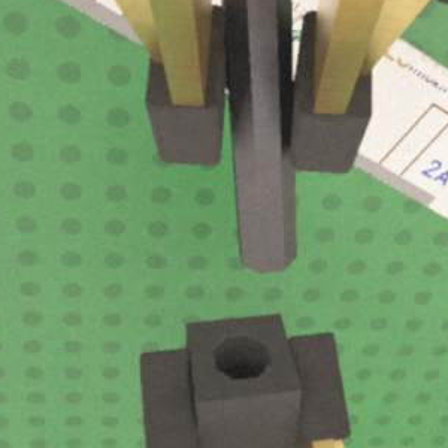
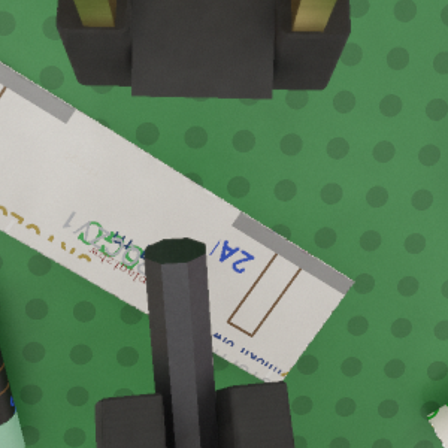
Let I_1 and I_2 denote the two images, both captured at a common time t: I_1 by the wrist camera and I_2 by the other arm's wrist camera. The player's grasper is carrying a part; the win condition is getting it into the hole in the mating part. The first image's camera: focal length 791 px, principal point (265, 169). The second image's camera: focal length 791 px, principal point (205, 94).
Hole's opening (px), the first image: (241, 355)
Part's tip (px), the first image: (267, 254)
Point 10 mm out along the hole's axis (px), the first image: (243, 322)
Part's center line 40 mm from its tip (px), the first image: (259, 65)
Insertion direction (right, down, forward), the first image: [-0.05, 0.80, 0.59]
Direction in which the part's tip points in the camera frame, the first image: [0.04, 0.82, 0.57]
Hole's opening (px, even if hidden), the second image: (202, 86)
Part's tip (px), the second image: (175, 250)
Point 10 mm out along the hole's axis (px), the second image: (200, 145)
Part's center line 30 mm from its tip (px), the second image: (186, 406)
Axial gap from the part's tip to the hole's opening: 28.3 mm
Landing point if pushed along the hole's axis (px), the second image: (177, 86)
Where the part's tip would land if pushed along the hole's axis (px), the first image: (260, 353)

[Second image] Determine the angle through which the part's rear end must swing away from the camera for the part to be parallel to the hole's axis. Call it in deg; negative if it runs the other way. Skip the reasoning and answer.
-2.7

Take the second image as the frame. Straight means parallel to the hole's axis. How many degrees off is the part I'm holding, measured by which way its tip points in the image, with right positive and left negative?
-4.9°
